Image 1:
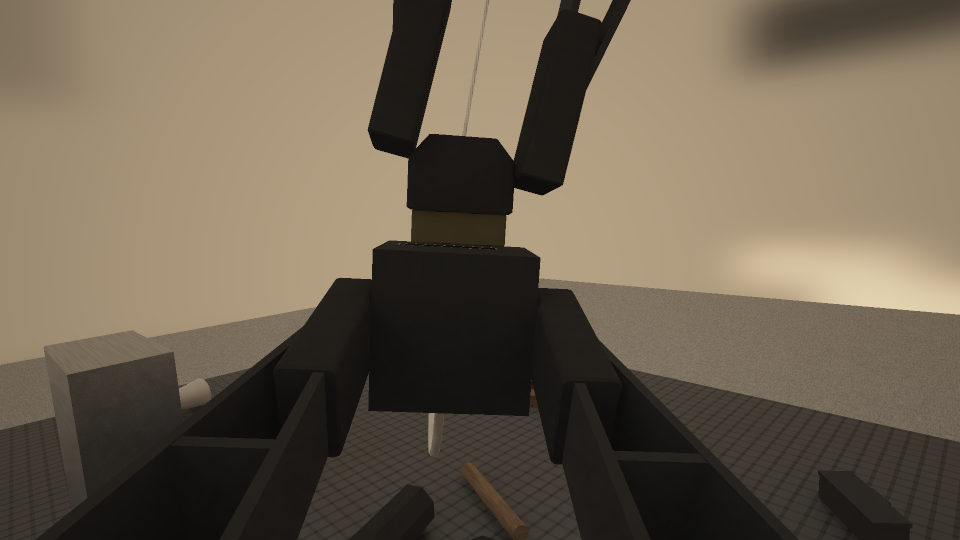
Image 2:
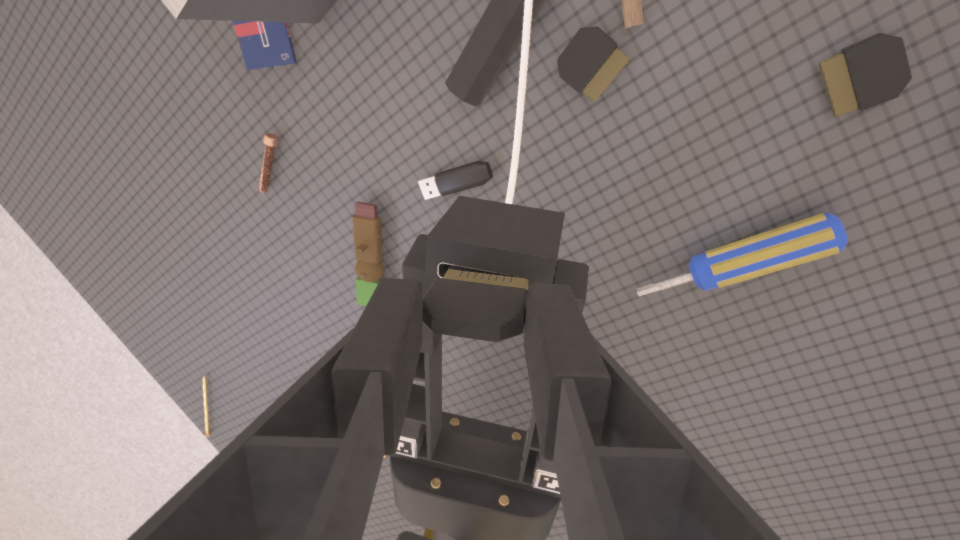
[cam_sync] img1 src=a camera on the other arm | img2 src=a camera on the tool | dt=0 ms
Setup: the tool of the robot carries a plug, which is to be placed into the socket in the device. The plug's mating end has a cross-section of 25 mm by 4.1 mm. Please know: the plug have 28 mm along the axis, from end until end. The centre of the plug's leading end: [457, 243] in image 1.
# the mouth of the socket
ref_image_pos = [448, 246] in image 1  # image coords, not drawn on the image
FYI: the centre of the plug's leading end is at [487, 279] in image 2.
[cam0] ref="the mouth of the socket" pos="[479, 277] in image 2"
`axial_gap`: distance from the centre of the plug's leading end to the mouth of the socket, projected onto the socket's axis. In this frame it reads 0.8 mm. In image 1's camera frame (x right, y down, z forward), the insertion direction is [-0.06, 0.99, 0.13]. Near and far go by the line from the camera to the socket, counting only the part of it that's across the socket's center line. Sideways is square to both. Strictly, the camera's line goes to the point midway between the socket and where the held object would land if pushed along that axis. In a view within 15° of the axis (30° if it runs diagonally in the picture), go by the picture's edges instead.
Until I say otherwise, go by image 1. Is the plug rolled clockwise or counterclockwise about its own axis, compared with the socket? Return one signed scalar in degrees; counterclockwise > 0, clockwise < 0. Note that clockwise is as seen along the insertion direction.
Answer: +4
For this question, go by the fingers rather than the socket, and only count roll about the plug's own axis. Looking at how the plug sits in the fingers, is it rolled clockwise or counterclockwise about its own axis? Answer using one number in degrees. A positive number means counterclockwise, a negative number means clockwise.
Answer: +1
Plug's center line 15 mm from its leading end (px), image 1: [460, 187]
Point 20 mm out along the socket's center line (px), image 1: [451, 170]
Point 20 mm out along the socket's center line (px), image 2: [463, 311]
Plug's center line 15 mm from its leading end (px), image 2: [476, 304]
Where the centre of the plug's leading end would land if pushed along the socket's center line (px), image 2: [487, 278]
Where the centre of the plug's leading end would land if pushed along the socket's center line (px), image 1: [457, 246]
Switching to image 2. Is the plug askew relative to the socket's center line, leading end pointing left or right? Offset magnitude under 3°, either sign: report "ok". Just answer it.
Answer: ok
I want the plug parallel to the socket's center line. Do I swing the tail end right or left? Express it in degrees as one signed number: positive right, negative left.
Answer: 0
